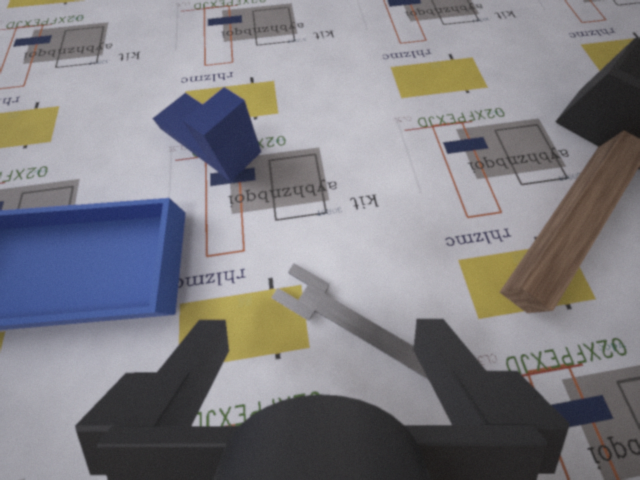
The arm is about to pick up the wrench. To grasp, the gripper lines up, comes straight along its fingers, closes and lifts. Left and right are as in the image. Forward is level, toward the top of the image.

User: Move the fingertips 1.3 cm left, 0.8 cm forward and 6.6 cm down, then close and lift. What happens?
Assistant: A finger hits the wrench on the way in.

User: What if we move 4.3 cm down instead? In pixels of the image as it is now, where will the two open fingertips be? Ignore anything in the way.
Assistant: [249, 334] and [392, 333]

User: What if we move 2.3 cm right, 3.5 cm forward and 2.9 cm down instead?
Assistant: [283, 279] and [427, 278]
